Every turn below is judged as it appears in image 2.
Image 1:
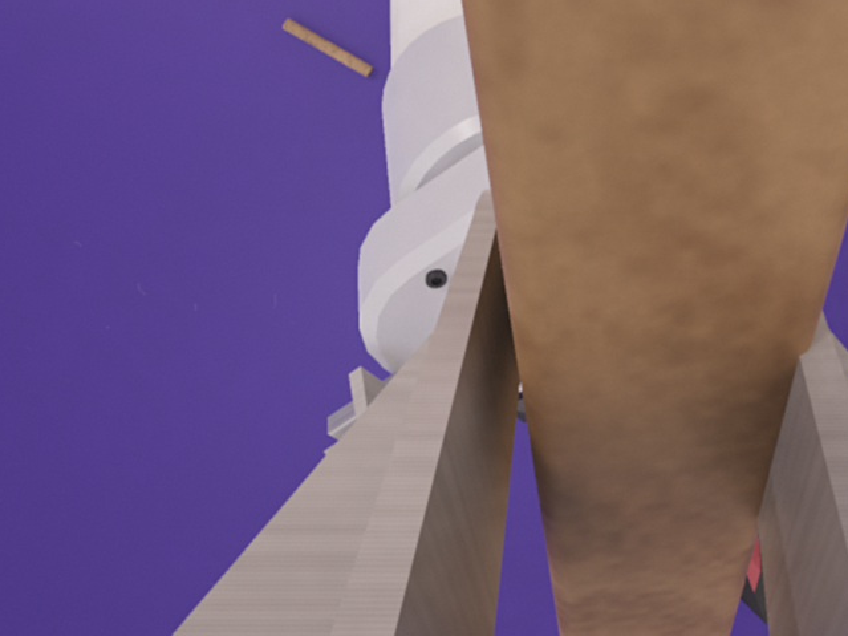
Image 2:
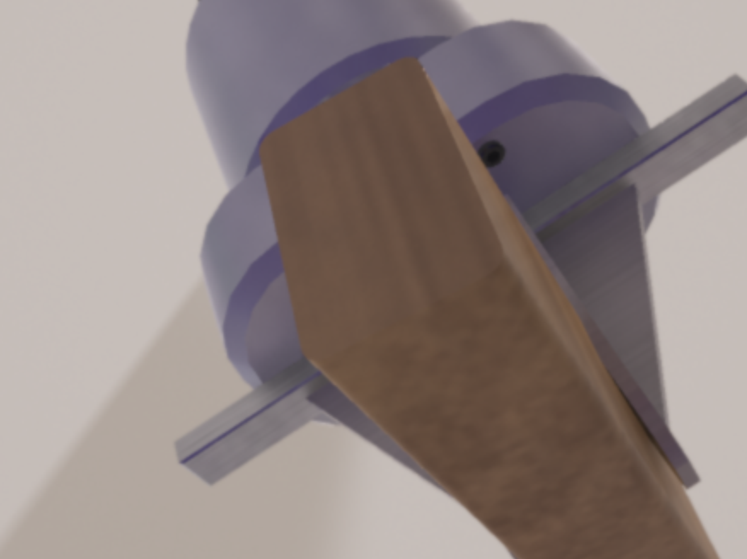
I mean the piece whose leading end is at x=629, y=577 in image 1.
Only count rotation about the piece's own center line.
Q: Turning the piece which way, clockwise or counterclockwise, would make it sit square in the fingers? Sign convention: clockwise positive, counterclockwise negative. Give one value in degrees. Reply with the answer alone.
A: -8
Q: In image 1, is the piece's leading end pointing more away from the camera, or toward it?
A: away
